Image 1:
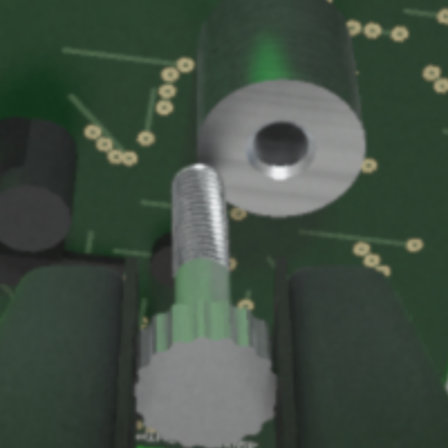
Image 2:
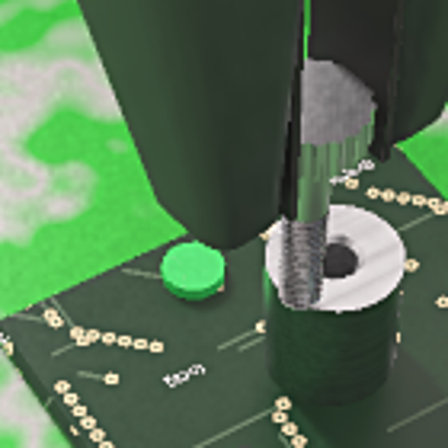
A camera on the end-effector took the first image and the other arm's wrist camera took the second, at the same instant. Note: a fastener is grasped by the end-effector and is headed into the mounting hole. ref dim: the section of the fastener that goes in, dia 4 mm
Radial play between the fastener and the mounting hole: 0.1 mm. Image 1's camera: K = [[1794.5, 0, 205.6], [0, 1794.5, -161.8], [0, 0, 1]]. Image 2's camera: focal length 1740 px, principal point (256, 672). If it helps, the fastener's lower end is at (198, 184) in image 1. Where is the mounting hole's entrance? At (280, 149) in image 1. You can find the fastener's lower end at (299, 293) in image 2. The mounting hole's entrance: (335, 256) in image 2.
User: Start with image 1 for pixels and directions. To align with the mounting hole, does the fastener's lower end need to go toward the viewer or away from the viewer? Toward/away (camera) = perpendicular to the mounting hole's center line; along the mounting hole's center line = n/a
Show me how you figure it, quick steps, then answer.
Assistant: Image 1: leading end at (198, 184), mounting hole at (280, 149)
Image 2: leading end at (299, 293), mounting hole at (335, 256)
Let g be the gap along the axis, d the offset away from image 1's camera, and s the offset to the right in image 1
s ≈ -6.3 mm
In image 1 it looks 2.3 mm out along the axis: 0.6 g + 0.8 d + 0.03 s = 2.3
In image 2 it looks -3.3 mm out along the axis: 0.68 g - 0.51 d + 0.54 s = -3.3
Solving: g = 1.6 mm, d = 1.9 mm
Final answer: Toward
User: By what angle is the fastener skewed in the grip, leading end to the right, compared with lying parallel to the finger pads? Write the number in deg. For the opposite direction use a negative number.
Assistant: -2
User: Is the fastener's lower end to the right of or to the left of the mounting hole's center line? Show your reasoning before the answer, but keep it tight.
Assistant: Leading end at (198, 184), mounting hole at (280, 149)
Gap along the axis ≈ 1.5 mm
Pushed straight in, it lands at (198, 172)
Its miss has a component of 83.2 px to the left
Scale that way ≈ 13.28 px/mm
Offset = 83.2 / 13.28 = 6.3 mm
Final answer: Left
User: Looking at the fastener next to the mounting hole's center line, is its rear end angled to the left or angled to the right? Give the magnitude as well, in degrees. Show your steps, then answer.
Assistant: Leading end at (198, 184)
20 mm back along its center line: (206, 378)
If it were straight, that would be at (197, 378)
The difference has a component of 9.1 px to the right
At about 15.41 px/mm, that's 9.1 / 15.41 = 0.6 mm
Its rear end leans asin(0.6 / 20) = 2° that way, so its leading end points to the left
Final answer: Right, 2 degrees
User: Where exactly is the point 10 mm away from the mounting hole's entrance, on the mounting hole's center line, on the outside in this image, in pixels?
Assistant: (286, 236)
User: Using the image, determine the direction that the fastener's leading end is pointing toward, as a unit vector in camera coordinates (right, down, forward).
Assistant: [-0.03, -0.46, 0.89]
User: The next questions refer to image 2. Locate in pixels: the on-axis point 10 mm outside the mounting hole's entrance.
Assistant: (340, 175)
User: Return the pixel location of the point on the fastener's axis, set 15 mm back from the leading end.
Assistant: (308, 164)
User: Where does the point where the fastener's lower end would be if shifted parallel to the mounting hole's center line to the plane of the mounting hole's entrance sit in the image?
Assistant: (299, 305)
